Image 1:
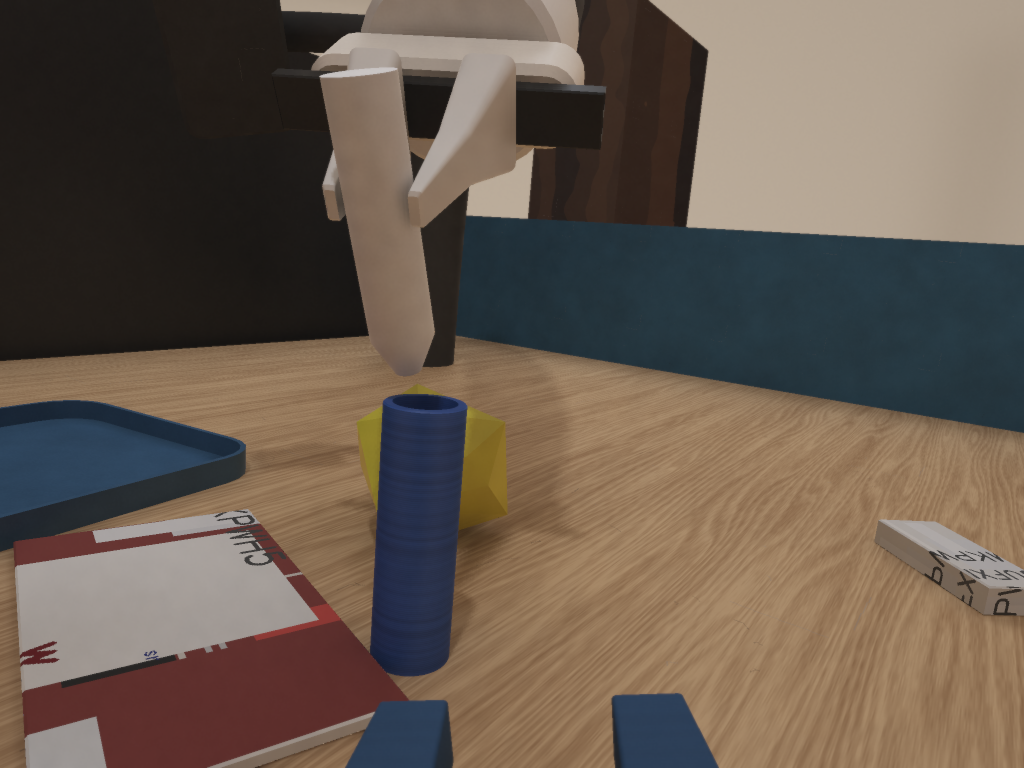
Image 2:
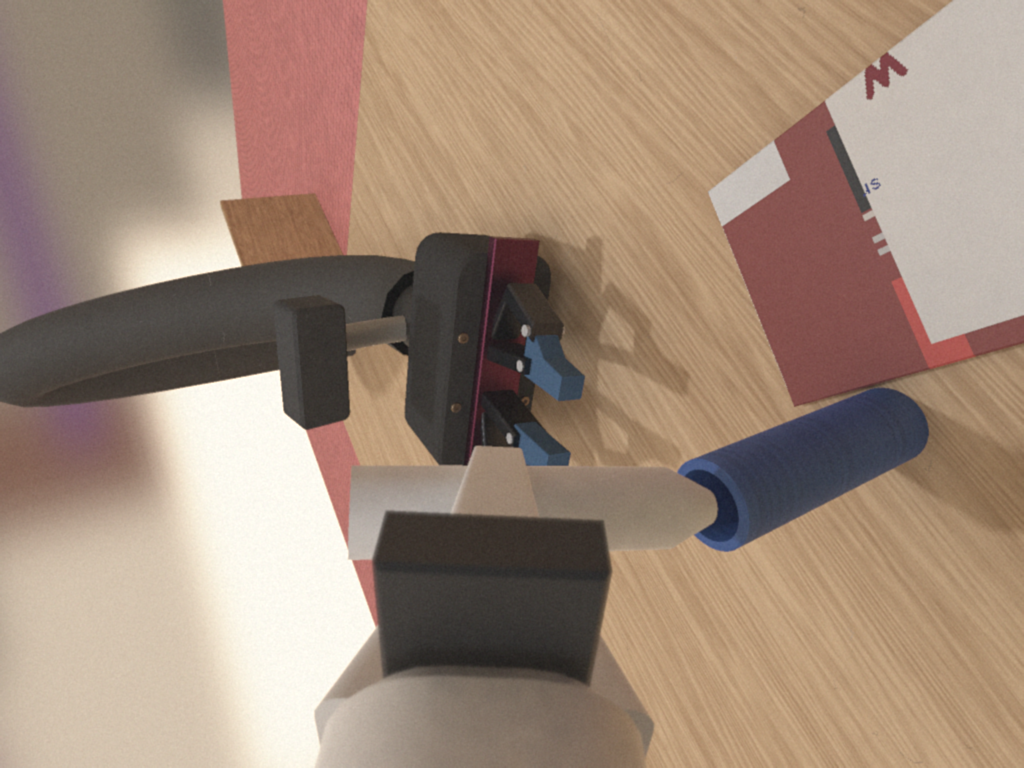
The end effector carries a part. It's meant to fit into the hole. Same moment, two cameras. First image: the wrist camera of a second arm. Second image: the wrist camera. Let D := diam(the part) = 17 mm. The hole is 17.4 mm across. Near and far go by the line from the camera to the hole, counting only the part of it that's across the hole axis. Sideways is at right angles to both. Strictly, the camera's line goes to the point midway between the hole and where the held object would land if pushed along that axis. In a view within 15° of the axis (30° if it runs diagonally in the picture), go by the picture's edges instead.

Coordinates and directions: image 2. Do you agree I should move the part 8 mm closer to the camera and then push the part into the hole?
Not yet. That move goes the wrong way. Tilt the part's rear end 20° down in the image and 6° closer to the camera, pivoting on its tip. Move the part 8 mm farther from the camera. Then slide it straight in.
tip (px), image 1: [408, 369]
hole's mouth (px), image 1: [425, 402]
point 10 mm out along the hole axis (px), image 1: [427, 365]
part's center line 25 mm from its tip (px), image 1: [393, 282]
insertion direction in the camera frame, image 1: [-0.08, 0.98, 0.18]
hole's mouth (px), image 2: [708, 505]
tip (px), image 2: [707, 506]
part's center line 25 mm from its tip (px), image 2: [598, 508]
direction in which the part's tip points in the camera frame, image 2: [0.97, 0.04, 0.25]
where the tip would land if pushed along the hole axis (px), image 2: [730, 496]
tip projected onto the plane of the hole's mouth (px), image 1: [406, 396]
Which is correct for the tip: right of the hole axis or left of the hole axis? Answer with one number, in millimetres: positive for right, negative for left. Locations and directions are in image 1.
-5
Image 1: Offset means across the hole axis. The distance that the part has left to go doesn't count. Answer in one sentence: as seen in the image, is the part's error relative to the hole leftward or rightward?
Its error is leftward.
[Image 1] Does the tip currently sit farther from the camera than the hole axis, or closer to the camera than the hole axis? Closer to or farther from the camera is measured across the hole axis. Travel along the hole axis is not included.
farther
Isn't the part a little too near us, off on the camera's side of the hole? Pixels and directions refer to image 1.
No
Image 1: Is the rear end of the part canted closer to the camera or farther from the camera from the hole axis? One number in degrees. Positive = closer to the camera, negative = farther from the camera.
+18
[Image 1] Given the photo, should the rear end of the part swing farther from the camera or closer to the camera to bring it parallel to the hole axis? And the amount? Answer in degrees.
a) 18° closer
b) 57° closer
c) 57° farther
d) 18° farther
d
